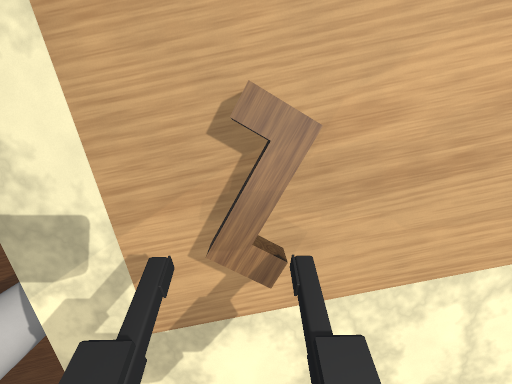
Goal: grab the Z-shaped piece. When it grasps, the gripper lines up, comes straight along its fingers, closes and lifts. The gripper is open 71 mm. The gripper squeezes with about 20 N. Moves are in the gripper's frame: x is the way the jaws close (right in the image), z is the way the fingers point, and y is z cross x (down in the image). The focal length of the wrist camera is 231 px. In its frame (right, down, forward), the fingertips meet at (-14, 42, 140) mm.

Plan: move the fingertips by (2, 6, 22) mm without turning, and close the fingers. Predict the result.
It's held firmly, and lifts cleanly.
